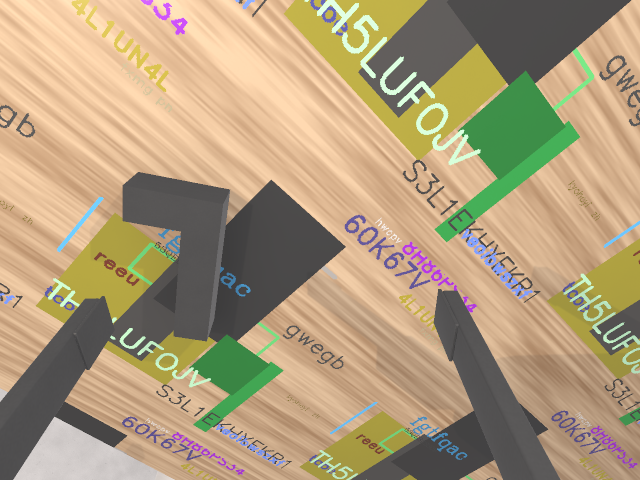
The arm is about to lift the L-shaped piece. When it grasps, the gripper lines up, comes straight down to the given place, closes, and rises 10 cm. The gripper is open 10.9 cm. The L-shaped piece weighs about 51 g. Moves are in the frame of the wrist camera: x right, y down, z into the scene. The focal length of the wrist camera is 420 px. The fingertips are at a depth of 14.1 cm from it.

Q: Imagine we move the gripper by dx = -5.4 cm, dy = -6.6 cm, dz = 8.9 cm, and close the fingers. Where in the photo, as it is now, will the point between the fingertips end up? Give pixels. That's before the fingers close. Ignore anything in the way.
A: (192, 162)

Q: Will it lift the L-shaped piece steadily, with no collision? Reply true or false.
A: false
